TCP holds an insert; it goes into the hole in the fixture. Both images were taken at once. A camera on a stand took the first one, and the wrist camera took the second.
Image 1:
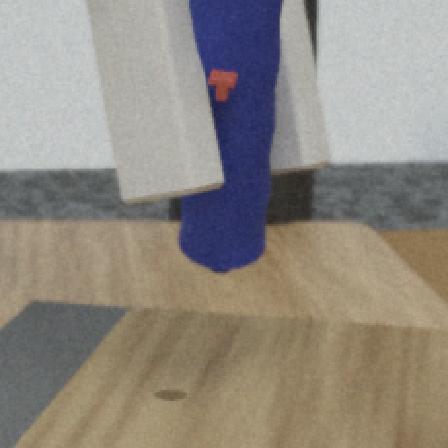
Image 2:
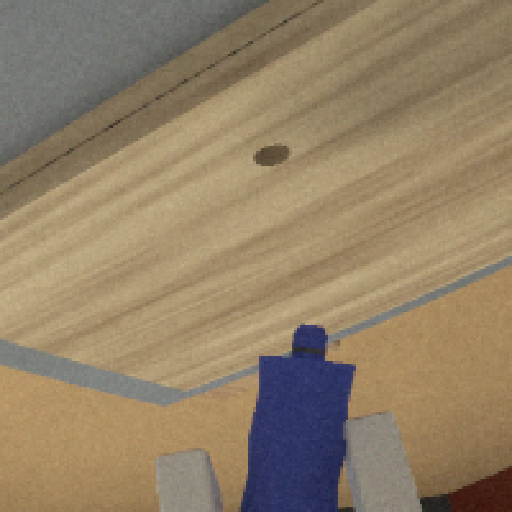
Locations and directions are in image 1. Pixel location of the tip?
(220, 266)
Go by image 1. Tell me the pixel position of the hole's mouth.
(170, 394)
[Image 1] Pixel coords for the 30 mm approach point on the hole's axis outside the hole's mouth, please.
(175, 209)
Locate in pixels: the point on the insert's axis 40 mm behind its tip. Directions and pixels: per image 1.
(234, 35)
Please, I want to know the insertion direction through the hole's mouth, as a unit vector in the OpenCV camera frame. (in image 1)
[-0.03, 0.99, 0.15]
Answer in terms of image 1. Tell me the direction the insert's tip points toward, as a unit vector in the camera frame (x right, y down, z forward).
[-0.05, 0.84, 0.54]
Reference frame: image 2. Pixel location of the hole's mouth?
(272, 155)
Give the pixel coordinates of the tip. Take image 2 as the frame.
(311, 325)
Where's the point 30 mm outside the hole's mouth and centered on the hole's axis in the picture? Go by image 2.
(318, 357)
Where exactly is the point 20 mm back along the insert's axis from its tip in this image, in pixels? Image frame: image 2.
(294, 471)
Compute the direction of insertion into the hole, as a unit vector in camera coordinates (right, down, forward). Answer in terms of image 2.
[-0.15, -0.79, 0.60]
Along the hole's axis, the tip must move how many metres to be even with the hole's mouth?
0.0224 m
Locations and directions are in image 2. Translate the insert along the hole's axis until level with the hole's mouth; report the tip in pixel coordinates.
(279, 187)
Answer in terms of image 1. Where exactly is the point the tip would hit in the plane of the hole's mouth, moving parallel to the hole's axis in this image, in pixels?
(216, 408)
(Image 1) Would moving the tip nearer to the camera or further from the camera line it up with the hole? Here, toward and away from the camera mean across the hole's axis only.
further
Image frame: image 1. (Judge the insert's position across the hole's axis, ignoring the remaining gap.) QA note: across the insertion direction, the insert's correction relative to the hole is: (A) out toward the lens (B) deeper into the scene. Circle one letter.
B
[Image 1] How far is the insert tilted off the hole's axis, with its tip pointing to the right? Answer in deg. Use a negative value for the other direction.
-1
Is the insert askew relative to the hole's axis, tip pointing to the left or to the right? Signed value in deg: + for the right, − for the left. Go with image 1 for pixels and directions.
-1
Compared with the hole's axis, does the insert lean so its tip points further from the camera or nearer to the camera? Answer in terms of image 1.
further
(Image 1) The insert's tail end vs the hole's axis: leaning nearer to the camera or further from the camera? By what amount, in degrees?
nearer, 24°
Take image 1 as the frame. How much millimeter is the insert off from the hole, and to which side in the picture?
7.2 mm to the right
